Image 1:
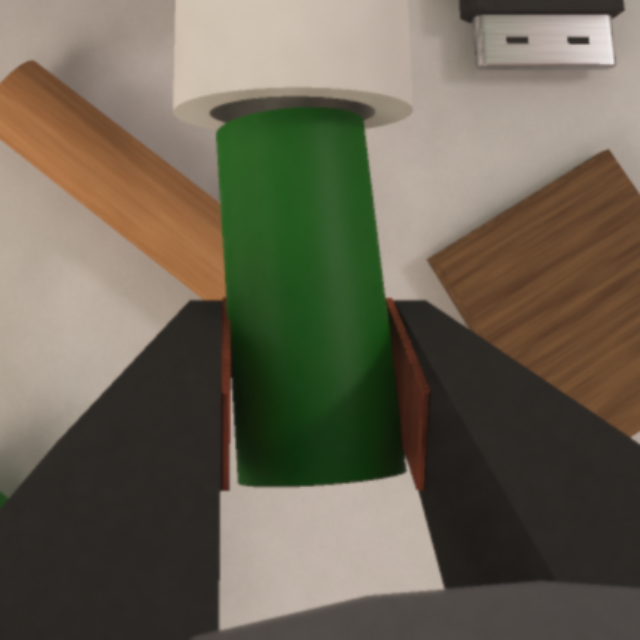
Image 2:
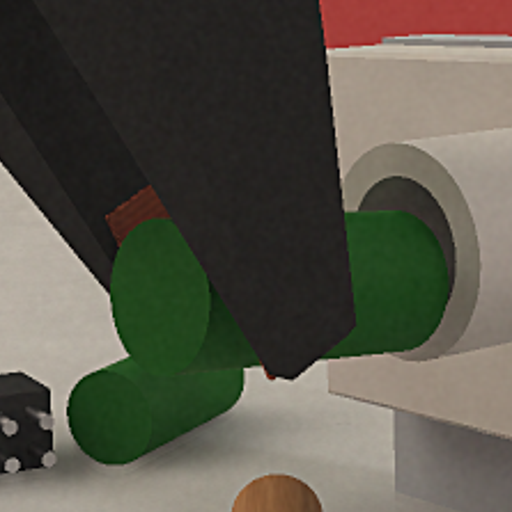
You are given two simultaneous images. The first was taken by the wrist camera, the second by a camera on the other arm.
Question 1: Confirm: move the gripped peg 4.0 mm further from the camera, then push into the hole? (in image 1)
Not yet. That move goes the wrong way. Tilt the gripped peg's back end 4° to the left and 5° further from the camera, pivoting on its tip. Shift the gripped peg 4.0 mm nearer to the camera. Then push it straight in.
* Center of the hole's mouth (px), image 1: [292, 114]
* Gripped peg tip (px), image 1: [289, 129]
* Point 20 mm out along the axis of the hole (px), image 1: [294, 264]
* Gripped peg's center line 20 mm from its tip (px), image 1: [303, 274]
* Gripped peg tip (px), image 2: [396, 280]
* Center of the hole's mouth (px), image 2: [402, 252]
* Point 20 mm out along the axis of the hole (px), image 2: [295, 271]
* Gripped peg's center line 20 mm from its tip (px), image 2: [295, 287]
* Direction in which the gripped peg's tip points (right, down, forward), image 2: [0.75, -0.03, 0.66]
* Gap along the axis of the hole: 1.4 mm
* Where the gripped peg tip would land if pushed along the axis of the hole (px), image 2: [403, 279]
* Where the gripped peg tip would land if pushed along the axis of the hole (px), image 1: [289, 119]
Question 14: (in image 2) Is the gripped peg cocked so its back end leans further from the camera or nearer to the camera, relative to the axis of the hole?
Nearer
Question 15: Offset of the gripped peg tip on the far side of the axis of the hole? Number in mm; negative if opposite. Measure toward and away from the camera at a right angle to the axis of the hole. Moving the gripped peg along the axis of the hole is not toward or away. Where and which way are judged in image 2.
1.0
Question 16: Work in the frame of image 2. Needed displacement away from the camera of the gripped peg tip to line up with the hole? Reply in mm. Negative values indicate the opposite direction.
-1.0
